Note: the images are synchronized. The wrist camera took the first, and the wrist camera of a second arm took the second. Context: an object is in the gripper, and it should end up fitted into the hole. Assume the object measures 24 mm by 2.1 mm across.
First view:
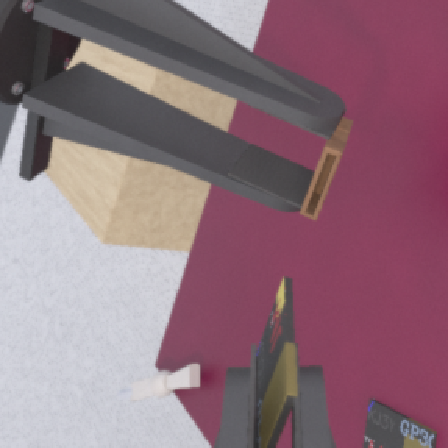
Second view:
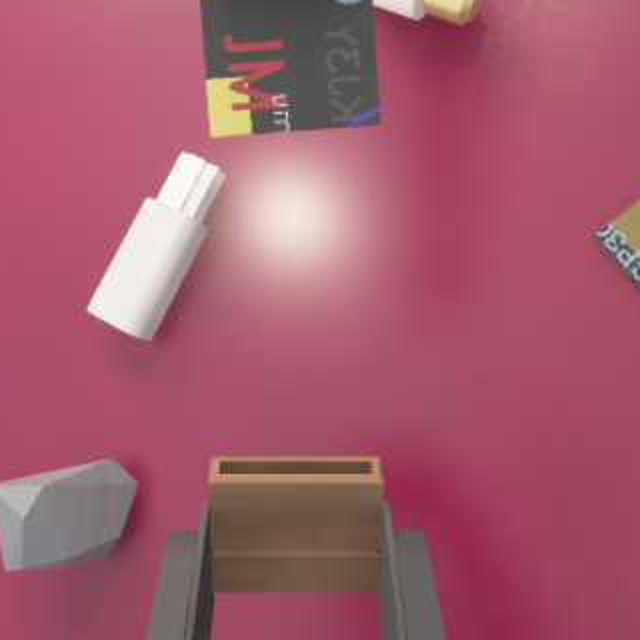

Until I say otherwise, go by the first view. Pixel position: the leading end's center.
(274, 315)

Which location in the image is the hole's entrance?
(320, 185)

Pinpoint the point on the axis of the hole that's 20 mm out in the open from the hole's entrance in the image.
(307, 222)

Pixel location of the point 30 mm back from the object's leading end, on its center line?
(274, 429)

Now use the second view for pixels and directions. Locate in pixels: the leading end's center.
(296, 130)

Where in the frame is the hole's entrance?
(296, 467)

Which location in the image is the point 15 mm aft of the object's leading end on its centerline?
(288, 24)

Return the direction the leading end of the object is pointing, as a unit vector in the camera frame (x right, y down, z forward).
[0.08, 1.00, 0.05]

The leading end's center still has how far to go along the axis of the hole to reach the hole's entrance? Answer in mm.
57.6 mm

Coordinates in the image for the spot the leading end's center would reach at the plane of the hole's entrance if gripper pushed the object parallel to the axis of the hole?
(296, 467)

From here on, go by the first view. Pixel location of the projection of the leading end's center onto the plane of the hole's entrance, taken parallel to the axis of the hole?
(320, 185)

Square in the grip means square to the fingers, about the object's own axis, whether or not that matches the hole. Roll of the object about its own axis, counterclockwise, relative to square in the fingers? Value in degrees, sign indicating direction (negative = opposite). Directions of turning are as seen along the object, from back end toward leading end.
-16

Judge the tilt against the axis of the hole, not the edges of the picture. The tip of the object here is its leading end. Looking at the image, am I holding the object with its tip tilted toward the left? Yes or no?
Yes

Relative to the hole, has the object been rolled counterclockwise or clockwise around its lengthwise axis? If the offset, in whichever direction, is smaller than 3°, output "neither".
neither
